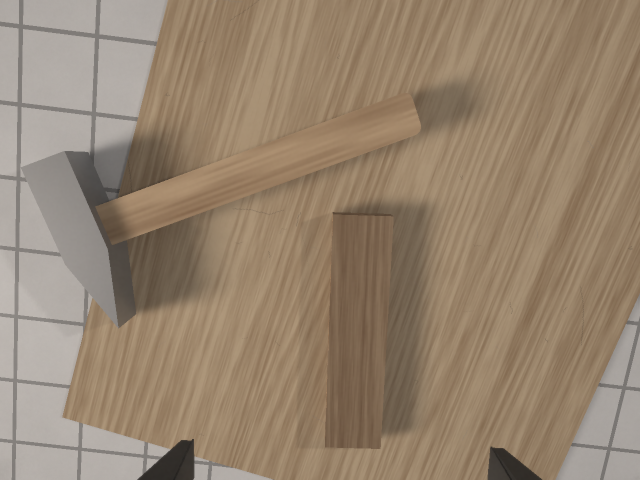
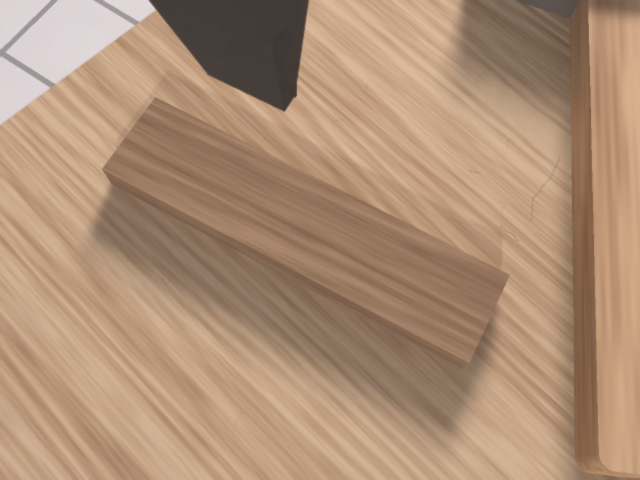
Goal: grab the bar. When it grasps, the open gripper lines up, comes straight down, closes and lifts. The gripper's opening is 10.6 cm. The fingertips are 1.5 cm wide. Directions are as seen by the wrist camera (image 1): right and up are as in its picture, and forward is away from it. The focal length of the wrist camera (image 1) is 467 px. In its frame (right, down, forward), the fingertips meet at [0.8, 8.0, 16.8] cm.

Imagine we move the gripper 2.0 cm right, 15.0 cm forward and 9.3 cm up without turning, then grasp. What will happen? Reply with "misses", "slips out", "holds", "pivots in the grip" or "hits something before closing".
holds
